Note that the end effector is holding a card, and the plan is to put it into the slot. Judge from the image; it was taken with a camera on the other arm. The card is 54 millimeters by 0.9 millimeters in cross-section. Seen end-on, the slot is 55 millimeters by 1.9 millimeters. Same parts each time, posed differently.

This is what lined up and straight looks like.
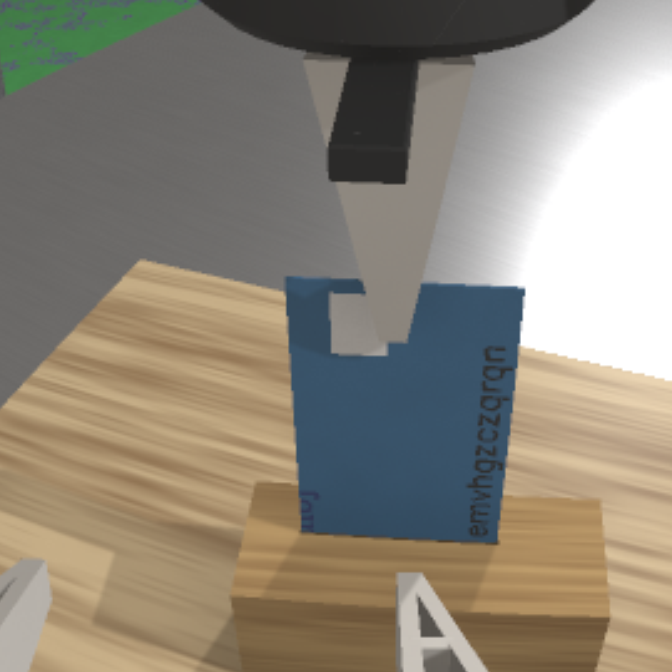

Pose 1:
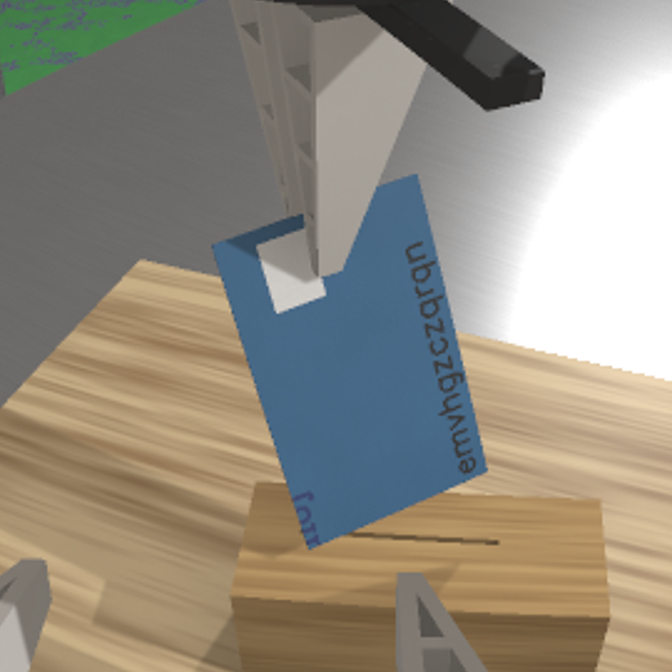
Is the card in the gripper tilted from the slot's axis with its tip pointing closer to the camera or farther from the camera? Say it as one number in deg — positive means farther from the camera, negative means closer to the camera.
-15.8
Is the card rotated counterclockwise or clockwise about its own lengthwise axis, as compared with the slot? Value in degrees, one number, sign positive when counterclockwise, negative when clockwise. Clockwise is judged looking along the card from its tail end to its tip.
29.3
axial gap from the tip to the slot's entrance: 11.2 mm

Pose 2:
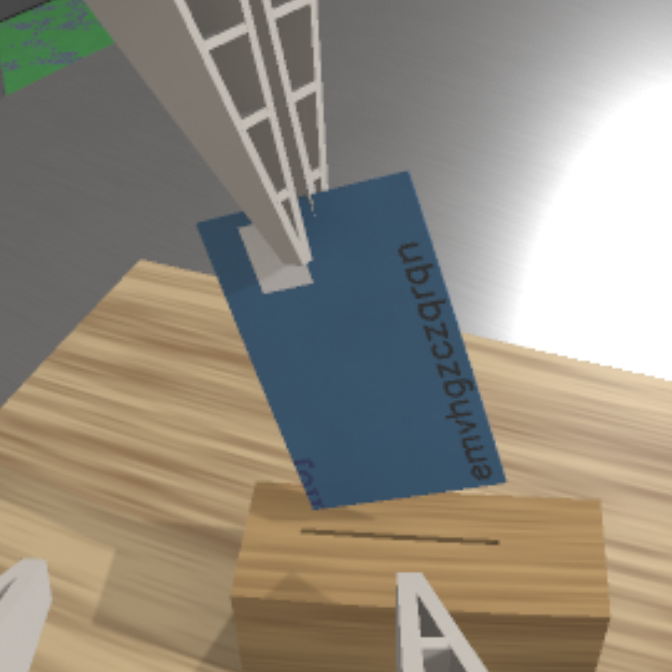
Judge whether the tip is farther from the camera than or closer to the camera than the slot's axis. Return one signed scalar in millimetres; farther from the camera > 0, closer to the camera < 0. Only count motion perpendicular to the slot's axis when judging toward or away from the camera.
-1.9
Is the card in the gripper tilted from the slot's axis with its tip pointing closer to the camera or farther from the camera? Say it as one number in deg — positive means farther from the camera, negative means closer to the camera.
-12.5
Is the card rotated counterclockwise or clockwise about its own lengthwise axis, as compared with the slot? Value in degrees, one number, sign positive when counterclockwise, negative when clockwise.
-5.5
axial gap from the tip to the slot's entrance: 18.5 mm

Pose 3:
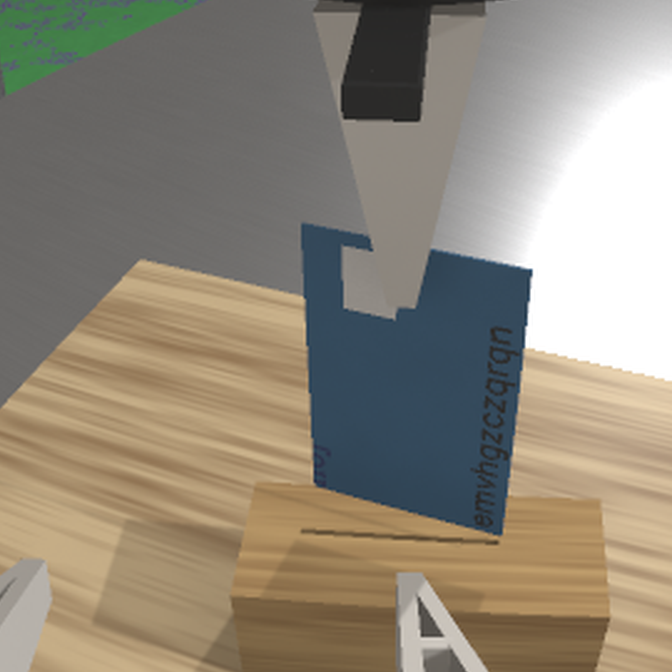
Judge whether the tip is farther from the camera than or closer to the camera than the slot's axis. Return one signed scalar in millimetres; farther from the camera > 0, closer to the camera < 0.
2.3
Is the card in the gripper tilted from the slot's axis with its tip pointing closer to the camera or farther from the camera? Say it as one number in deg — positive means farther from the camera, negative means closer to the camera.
0.0
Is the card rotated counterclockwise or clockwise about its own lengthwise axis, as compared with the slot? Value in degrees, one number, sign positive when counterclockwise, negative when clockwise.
-15.8
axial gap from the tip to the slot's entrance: 8.5 mm

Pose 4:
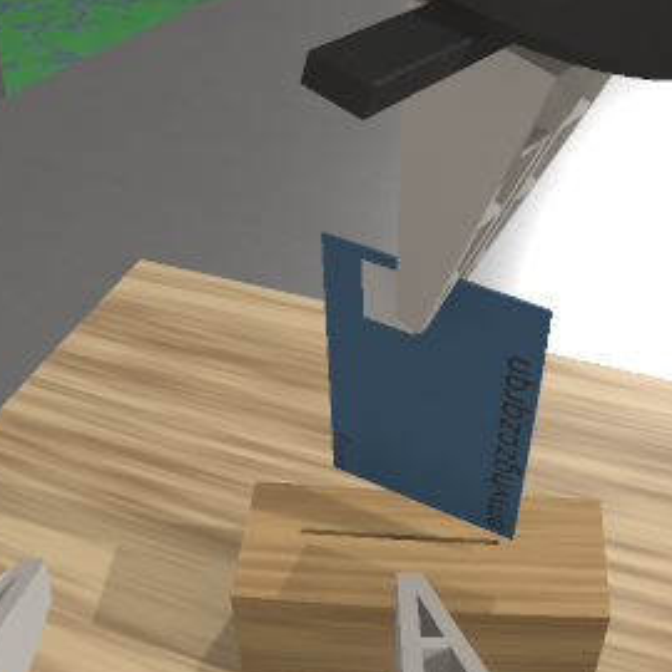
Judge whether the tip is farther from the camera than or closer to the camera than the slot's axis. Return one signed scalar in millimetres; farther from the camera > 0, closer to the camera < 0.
3.9
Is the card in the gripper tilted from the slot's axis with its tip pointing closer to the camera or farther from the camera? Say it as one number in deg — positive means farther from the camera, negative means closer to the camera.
8.2
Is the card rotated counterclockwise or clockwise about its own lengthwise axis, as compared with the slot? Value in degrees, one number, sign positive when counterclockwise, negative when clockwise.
-22.6
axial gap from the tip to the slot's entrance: 10.4 mm

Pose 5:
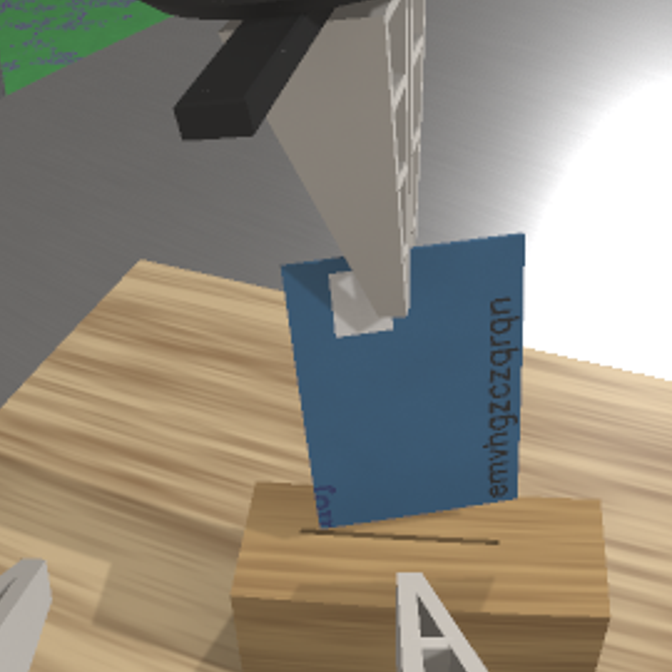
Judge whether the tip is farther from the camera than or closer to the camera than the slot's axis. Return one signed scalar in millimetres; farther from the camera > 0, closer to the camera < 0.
-0.1
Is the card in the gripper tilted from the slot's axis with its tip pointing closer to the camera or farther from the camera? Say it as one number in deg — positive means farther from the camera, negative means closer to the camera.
0.8
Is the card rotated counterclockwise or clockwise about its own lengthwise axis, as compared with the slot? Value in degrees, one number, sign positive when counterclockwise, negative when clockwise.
12.8
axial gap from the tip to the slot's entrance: 10.1 mm

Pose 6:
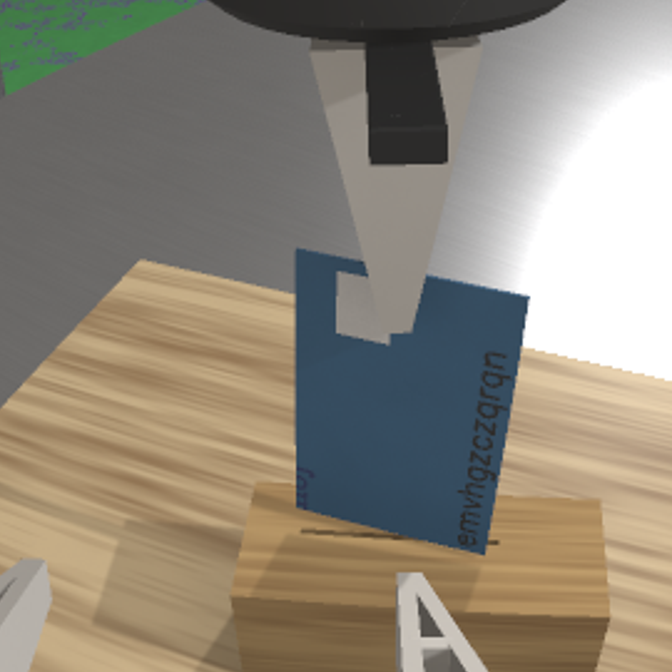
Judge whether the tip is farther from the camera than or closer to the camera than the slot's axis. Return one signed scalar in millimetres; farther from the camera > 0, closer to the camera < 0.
-0.5
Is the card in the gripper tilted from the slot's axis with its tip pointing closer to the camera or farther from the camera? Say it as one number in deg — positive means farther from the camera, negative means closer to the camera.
-0.4
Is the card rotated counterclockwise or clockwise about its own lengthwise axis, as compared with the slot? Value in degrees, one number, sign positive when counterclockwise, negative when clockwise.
-12.1
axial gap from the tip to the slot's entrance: 3.0 mm

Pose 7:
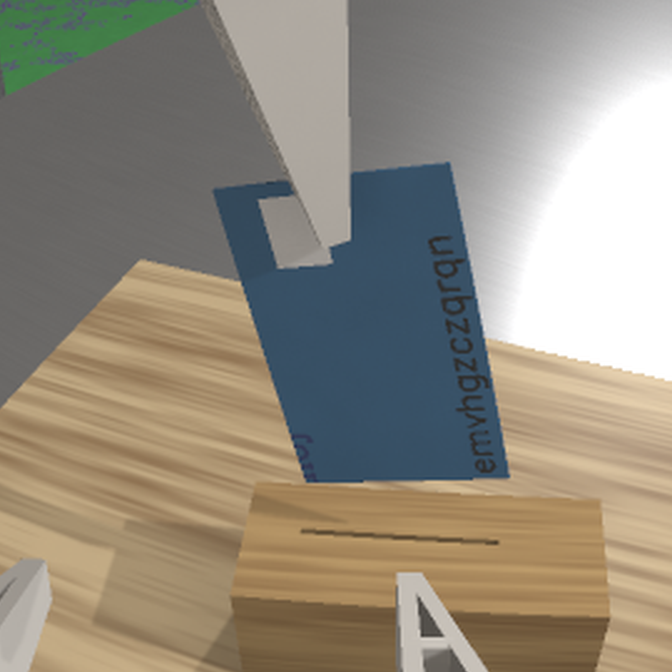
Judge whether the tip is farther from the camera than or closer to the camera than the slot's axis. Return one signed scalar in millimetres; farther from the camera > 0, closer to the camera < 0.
-4.6
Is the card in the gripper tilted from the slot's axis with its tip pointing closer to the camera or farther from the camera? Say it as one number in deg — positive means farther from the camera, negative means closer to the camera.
-5.6
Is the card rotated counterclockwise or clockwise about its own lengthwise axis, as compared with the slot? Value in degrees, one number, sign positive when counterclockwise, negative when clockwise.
-7.1
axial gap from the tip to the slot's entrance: 27.4 mm
